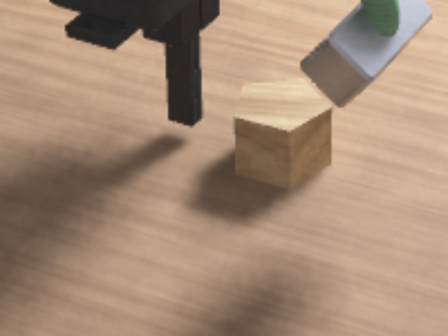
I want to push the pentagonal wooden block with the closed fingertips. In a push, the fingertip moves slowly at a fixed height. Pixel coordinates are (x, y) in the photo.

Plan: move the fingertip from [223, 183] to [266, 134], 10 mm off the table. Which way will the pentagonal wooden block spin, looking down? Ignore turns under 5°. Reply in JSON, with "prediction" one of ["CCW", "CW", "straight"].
{"prediction": "CW"}
